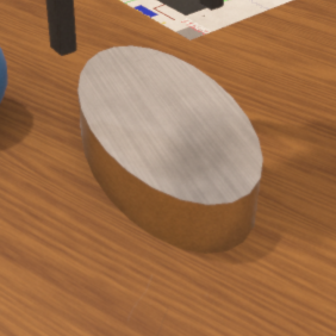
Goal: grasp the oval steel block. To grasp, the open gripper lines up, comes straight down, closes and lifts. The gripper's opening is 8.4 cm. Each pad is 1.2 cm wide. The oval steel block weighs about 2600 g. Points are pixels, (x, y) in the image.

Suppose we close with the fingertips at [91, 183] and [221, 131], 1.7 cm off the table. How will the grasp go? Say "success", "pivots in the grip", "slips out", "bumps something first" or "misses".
bumps something first
